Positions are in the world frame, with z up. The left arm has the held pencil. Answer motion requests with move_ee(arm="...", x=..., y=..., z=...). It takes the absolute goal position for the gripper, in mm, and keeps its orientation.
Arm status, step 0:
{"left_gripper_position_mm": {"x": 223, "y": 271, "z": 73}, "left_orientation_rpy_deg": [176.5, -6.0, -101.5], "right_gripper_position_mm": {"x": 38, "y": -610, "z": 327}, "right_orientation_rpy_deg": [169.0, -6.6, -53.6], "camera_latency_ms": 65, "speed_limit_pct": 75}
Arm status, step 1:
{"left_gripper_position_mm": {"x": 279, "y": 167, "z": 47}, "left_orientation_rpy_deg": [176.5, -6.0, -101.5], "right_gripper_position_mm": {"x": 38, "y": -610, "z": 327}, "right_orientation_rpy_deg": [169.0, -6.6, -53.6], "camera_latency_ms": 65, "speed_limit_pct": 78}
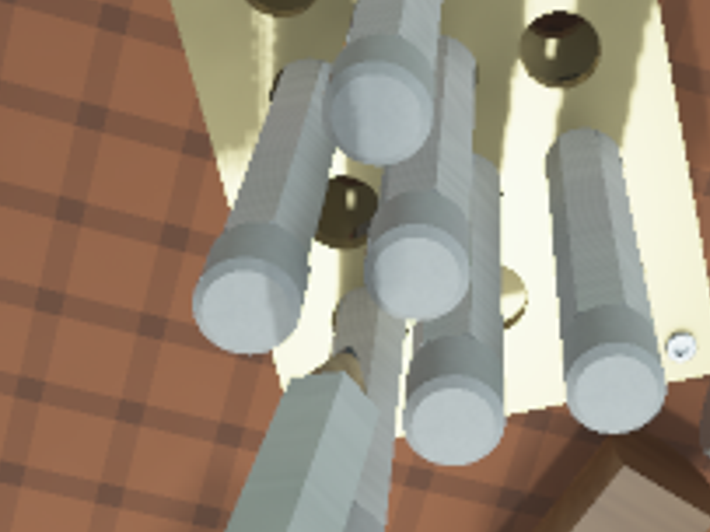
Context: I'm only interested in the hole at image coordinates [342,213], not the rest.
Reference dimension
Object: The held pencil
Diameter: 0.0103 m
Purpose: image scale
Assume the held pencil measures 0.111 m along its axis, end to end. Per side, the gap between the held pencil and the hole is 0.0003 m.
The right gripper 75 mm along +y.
move_ee(arm="right", x=38, y=-535, z=327)
